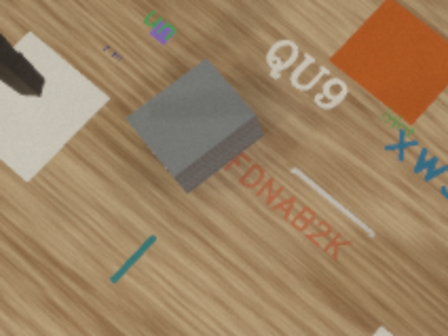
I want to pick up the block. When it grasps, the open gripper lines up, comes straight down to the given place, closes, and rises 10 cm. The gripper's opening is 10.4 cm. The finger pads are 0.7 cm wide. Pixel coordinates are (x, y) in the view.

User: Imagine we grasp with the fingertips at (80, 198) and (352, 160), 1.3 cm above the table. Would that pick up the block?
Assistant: No
